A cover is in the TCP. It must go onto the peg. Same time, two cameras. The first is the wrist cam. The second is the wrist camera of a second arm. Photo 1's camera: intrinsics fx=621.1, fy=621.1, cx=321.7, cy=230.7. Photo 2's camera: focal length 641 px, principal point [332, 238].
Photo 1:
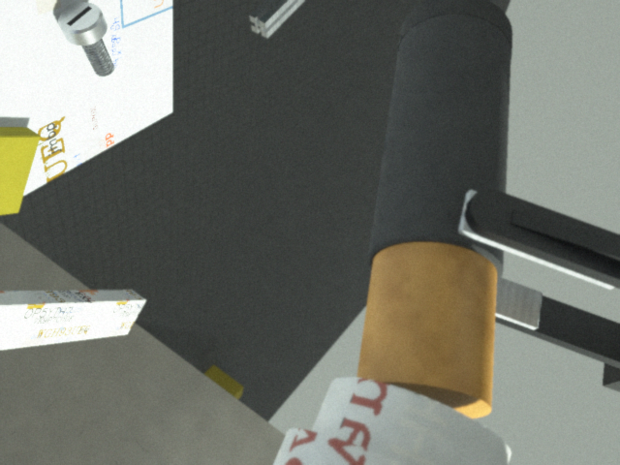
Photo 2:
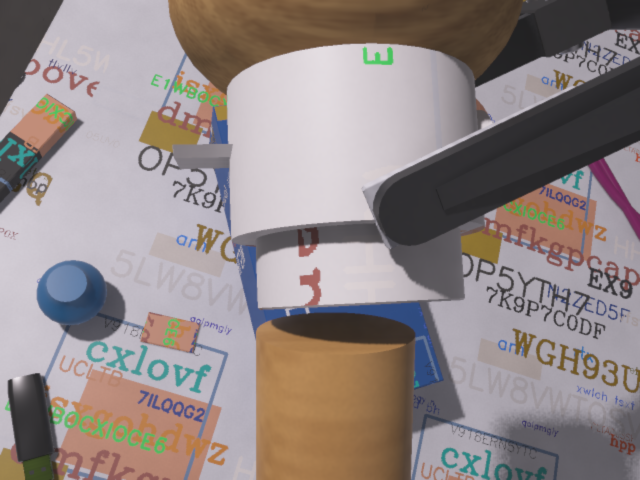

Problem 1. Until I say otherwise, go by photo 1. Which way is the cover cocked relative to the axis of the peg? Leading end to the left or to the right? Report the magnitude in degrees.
13° right
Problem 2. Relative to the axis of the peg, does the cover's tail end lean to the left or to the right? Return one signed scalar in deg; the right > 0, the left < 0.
-13
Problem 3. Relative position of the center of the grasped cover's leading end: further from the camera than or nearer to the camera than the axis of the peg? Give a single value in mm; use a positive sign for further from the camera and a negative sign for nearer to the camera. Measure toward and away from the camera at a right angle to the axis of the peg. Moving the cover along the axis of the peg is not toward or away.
-4
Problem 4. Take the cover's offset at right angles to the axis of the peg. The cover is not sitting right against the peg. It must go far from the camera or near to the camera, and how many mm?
Far from the camera, by 4 mm.
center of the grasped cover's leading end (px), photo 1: [417, 417]
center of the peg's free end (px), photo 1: [421, 402]
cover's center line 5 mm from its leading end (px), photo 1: [408, 445]
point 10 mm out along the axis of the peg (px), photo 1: [416, 458]
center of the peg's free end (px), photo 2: [335, 330]
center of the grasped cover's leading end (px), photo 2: [360, 304]
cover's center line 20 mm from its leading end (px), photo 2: [354, 181]
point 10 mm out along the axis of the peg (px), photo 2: [336, 268]
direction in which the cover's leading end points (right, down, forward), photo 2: [0.05, 0.99, -0.10]
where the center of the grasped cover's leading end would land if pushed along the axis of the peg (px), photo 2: [360, 328]
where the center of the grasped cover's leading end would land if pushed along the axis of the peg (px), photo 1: [419, 396]
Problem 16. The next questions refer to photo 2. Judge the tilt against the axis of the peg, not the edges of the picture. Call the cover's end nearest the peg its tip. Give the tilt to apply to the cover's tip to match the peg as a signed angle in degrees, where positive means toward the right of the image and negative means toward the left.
-4°
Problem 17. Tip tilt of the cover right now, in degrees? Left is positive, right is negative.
-4°
